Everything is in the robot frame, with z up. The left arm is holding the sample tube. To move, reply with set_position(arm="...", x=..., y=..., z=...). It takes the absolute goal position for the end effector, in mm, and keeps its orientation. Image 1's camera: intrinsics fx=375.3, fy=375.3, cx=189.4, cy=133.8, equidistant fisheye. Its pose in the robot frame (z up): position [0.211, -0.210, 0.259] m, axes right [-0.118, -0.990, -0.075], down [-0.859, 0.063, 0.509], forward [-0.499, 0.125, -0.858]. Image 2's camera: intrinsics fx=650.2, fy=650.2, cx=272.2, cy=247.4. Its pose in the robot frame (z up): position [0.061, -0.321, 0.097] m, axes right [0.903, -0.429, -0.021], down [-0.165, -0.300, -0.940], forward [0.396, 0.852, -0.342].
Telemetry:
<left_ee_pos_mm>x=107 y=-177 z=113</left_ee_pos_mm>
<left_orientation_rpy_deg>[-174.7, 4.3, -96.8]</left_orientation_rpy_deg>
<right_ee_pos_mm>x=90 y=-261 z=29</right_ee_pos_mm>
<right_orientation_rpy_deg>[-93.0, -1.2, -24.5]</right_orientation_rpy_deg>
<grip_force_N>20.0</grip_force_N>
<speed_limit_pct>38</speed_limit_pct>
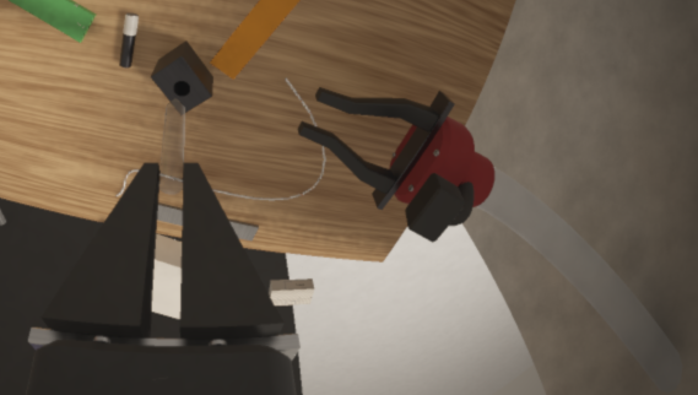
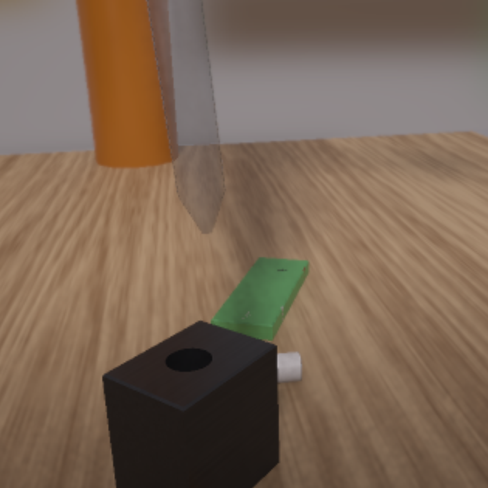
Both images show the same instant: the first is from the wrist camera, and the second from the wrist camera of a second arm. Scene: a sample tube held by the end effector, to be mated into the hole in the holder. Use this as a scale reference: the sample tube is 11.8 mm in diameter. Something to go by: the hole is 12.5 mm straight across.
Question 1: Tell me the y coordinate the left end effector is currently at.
-177 mm
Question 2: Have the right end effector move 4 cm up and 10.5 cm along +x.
set_position(arm="right", x=195, y=-261, z=69)
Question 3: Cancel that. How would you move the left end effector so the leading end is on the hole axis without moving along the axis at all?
set_position(arm="left", x=100, y=-177, z=113)
